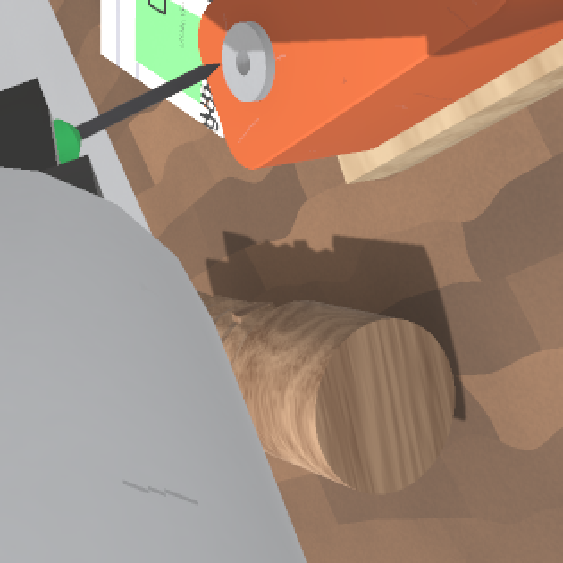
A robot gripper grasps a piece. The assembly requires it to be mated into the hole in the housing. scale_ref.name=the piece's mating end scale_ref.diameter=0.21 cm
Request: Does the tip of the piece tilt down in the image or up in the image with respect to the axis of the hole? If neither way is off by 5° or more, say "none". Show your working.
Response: Tip at (220, 63)
20 mm back along its center line: (111, 117)
If it were straight, that would be at (96, 79)
The difference has a component of 38.8 px down in the image
At about 7.14 px/mm, that's 38.8 / 7.14 = 5.4 mm
Its tail end leans asin(5.4 / 20) = 16° that way, so its tip points up in the image
=> up
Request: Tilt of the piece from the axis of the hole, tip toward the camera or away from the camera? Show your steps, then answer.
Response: If it were straight, the piece would be seen about 59° from end-on
It's seen about 55° from end-on
Its tail end leans 59 - 55 = 4° toward the camera, so its tip points away from the camera
=> away
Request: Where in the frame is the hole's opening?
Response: (243, 62)
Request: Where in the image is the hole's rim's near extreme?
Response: (250, 61)
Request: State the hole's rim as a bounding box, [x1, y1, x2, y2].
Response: [236, 49, 250, 75]
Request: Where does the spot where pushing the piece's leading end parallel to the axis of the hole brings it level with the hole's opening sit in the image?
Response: (243, 60)
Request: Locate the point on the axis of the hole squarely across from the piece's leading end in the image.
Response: (219, 65)
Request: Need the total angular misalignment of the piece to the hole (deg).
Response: 17
